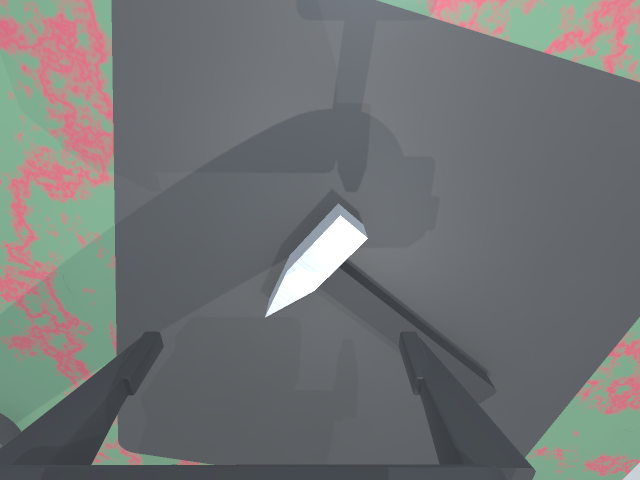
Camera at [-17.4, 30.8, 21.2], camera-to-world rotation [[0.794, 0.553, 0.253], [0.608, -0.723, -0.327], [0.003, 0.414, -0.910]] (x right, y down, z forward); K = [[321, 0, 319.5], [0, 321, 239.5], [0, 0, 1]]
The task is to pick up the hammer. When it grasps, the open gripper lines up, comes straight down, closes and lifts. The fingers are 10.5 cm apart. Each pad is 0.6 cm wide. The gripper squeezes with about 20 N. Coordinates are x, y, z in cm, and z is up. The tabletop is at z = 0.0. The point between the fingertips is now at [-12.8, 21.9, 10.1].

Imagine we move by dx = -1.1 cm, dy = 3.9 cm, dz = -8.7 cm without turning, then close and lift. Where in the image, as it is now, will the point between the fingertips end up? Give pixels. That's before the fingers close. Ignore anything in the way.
[316, 199]

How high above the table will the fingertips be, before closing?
1.4 cm

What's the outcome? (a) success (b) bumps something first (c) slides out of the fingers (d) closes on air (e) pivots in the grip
d
